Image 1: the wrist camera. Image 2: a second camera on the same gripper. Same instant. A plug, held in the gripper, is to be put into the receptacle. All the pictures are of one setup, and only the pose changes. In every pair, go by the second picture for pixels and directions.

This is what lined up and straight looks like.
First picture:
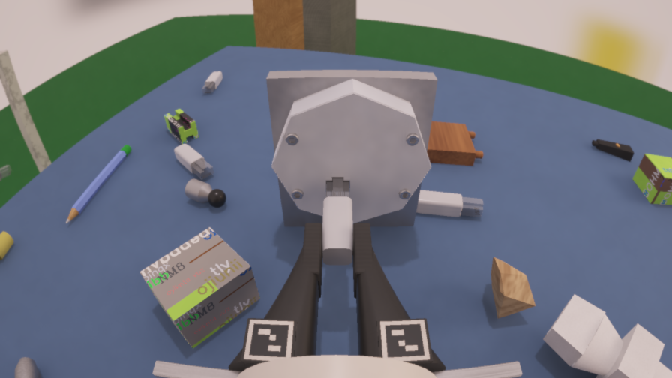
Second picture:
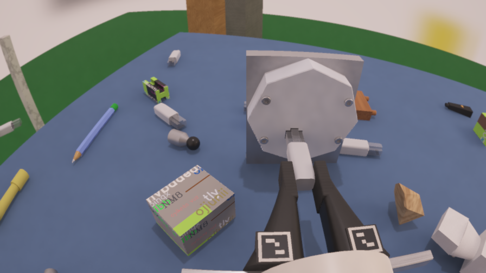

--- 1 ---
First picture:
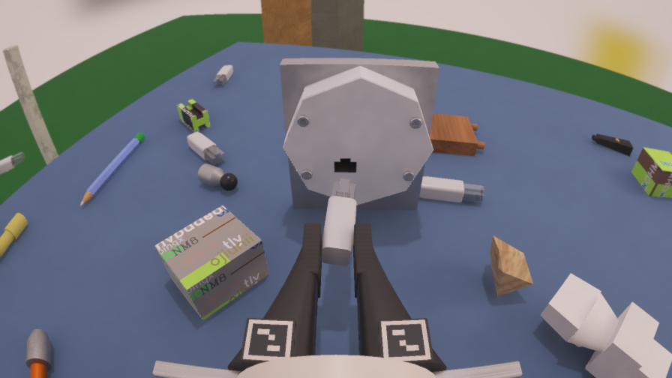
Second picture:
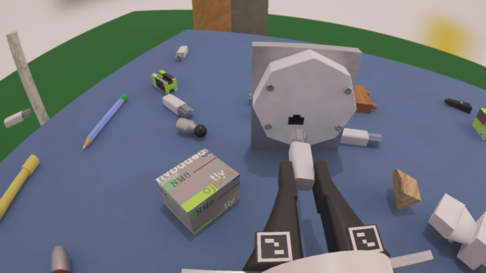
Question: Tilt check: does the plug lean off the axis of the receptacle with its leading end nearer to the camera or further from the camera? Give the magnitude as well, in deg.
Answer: 1° further
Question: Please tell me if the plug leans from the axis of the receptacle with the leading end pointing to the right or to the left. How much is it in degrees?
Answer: 3° right
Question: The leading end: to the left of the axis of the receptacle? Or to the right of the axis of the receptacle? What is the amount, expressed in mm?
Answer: 0.9 mm left
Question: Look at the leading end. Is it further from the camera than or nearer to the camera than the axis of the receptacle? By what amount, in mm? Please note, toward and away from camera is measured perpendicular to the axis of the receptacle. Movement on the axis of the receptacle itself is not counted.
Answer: 1.2 mm further

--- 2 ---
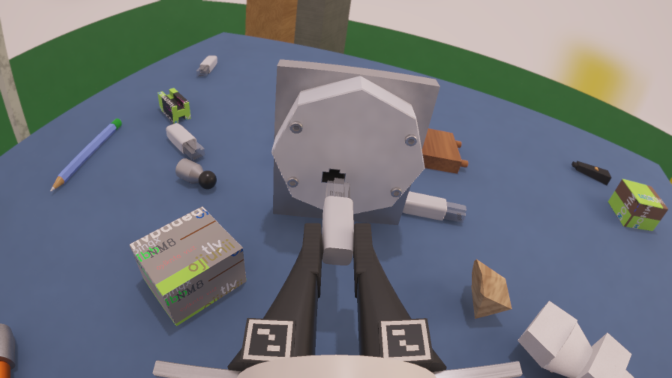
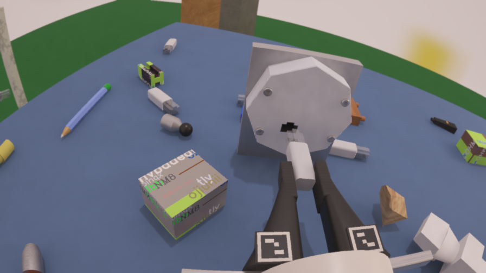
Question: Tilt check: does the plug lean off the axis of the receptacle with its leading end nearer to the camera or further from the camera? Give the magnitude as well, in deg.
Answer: 0°
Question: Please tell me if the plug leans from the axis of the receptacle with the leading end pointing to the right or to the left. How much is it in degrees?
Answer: 0°
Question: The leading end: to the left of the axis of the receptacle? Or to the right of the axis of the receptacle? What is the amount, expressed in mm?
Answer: 2.4 mm right

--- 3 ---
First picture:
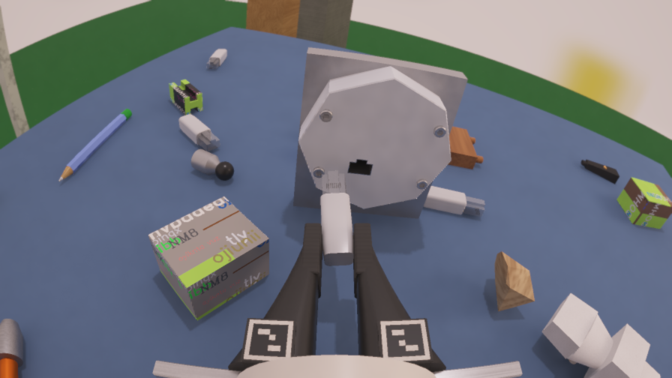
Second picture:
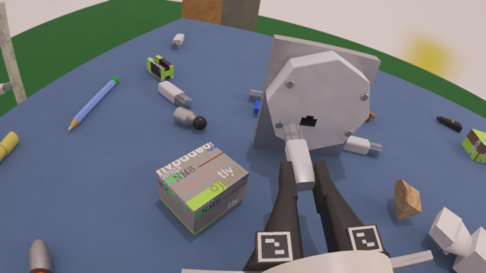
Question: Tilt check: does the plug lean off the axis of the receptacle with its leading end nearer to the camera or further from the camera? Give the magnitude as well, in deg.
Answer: 10° nearer
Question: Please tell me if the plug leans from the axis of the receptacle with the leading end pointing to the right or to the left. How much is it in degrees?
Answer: 0°
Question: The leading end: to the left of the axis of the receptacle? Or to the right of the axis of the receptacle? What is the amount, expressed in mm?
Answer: 13.2 mm left
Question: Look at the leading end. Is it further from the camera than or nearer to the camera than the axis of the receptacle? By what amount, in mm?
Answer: 5.1 mm nearer

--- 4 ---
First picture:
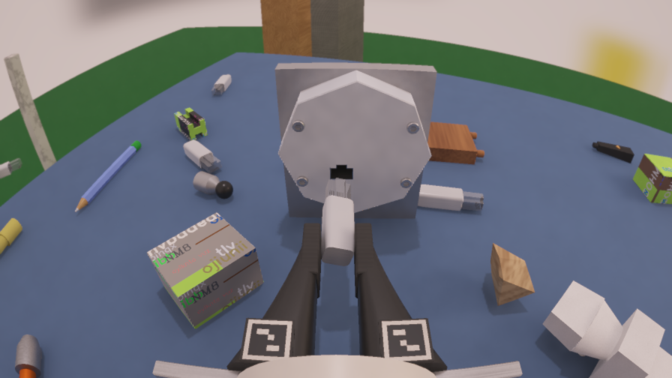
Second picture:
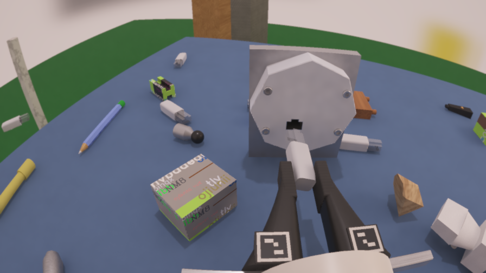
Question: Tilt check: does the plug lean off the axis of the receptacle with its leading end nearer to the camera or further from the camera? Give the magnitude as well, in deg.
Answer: 2° nearer
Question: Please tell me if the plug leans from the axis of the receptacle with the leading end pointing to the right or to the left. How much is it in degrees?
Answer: 1° left
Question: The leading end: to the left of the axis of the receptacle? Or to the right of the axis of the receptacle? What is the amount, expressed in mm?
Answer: 1.9 mm left
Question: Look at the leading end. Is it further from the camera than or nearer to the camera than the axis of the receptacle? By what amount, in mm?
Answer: 0.6 mm further

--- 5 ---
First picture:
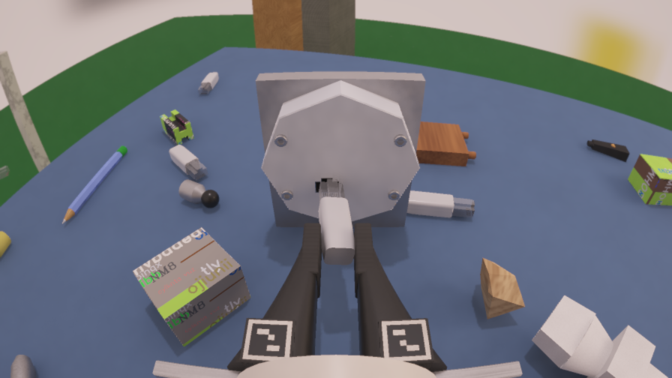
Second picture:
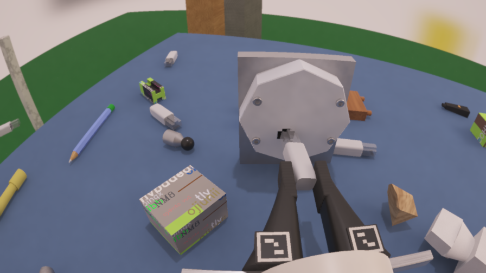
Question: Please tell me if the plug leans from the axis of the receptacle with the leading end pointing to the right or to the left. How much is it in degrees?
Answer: 6° left
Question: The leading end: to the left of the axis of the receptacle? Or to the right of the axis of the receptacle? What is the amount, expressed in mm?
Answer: 2.0 mm right
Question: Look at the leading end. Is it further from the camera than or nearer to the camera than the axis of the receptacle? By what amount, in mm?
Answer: 0.4 mm nearer
